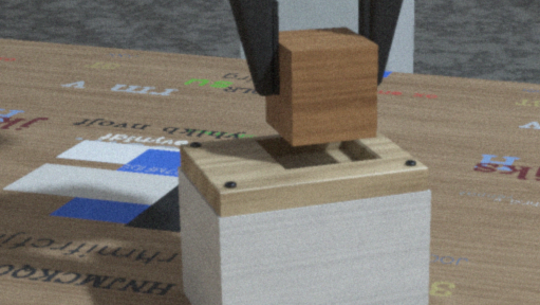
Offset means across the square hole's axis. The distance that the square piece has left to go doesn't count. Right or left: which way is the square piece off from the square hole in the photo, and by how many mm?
Right, 1 mm
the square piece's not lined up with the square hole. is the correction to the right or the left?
to the left
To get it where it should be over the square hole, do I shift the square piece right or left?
left
